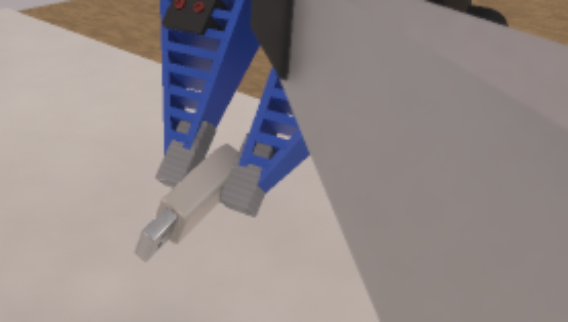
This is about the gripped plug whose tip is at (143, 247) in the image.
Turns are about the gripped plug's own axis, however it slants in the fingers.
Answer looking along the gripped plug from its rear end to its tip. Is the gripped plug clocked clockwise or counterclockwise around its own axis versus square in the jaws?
counterclockwise
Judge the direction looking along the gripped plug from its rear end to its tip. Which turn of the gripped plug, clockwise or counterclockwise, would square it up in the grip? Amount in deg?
clockwise, 28°
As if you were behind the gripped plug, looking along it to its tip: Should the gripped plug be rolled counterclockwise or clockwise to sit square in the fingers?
clockwise
